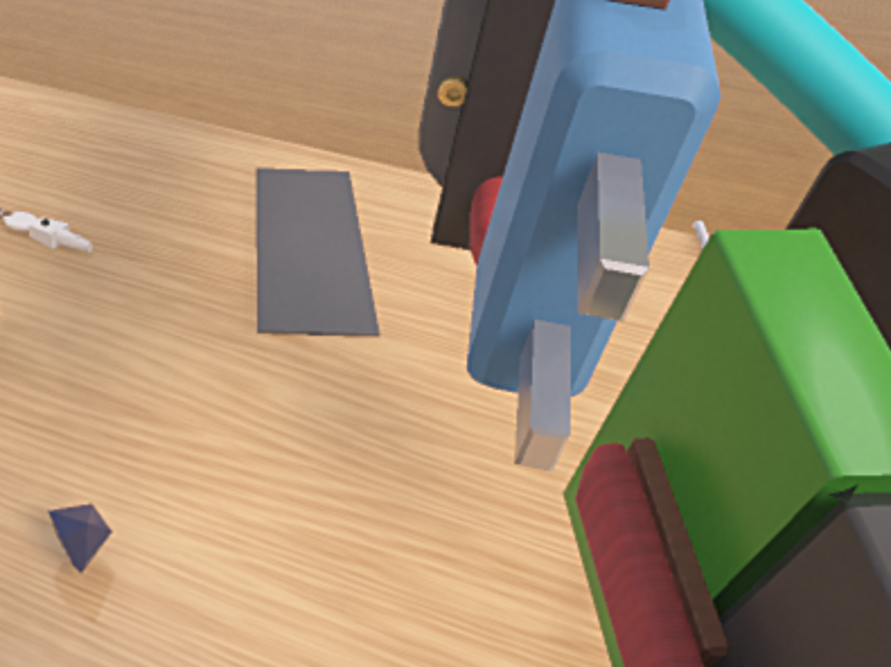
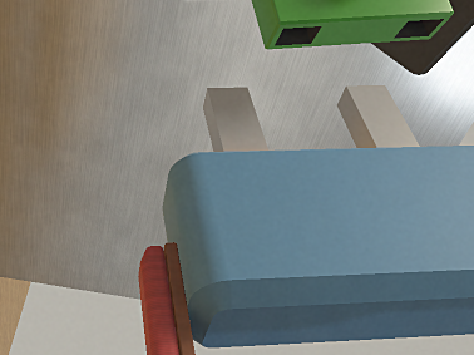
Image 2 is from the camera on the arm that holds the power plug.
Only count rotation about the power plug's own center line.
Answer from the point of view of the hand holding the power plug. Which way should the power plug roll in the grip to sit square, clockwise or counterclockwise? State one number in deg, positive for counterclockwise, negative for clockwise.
0
